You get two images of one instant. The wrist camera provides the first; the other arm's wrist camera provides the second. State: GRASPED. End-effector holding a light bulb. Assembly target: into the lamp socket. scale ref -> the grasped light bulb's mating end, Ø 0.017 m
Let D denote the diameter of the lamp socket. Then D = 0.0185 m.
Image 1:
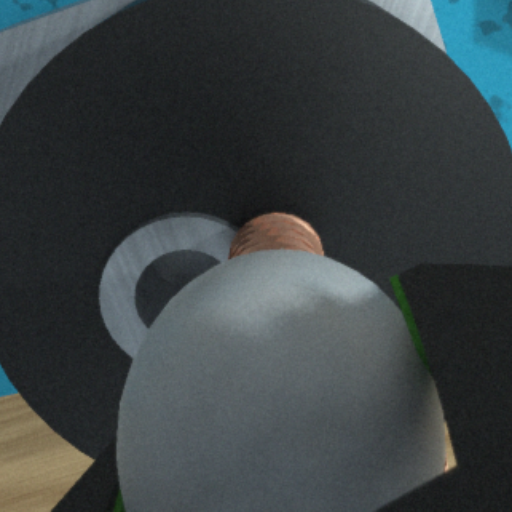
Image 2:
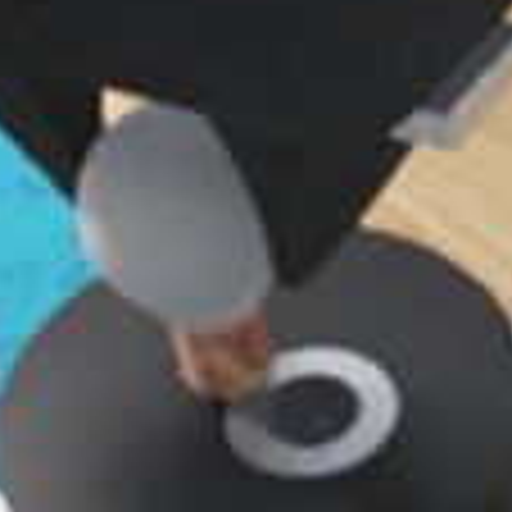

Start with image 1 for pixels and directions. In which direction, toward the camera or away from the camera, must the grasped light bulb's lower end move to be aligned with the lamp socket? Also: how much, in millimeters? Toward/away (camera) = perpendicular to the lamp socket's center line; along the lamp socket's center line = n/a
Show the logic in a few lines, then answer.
Image 1: leading end at (275, 255), lamp socket at (186, 297)
Image 2: leading end at (229, 367), lamp socket at (310, 409)
Let g be the gap along the axis, d the offset away from image 1's camera, and s the offset to the right in image 1
s ≈ 15.5 mm
In image 1 it looks -8.6 mm out along the axis: 0.55 g + 0.83 d - 0.1 s = -8.6
In image 2 it looks -13.6 mm across the axis (right is positive): 0.96 d - 0.27 s = -13.6
Solving: g = 2.0 mm, d = -9.8 mm
Final answer: away, 9.8 mm

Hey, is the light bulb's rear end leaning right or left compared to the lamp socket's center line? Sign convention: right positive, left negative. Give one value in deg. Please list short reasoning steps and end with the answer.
Leading end at (275, 255)
30 mm back along its center line: (279, 369)
If it were straight, that would be at (284, 378)
The difference has a component of 5.8 px left
At about 7.76 px/mm, that's 5.8 / 7.76 = 0.7 mm
Its rear end leans asin(0.7 / 30) = 1° that way, so its leading end points right
Final answer: -1

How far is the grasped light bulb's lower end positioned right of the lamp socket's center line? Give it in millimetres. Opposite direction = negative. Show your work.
Leading end at (275, 255), lamp socket at (186, 297)
Gap along the axis ≈ 1.8 mm
Pushed straight in, it lands at (275, 250)
Its miss has a component of 86.4 px right
Scale that way ≈ 5.58 px/mm
Offset = 86.4 / 5.58 = 15.5 mm
Final answer: 15.5

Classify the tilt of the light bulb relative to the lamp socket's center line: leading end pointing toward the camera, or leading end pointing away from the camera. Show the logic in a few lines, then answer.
If it were straight, the light bulb would be seen about 30° from end-on
It's seen about 27° from end-on
Its rear end leans 30 - 27 = 3° toward the camera, so its leading end points away from the camera
Final answer: away
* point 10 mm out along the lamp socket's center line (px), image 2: (304, 368)
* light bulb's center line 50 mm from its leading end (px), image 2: (173, 147)
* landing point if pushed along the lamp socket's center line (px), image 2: (231, 374)

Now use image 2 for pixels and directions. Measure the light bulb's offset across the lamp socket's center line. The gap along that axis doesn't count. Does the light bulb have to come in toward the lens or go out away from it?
in

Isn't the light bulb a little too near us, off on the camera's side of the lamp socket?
No
